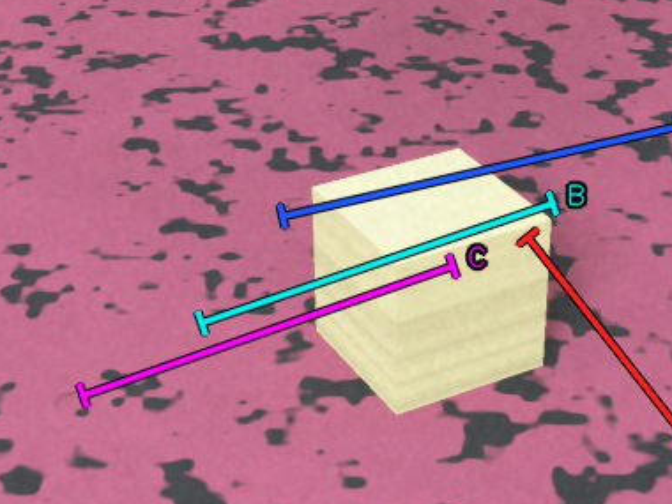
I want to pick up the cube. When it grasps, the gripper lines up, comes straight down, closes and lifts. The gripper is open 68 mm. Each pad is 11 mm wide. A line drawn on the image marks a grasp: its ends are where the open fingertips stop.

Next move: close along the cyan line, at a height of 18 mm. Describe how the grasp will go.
It's held firmly, and lifts cleanly.
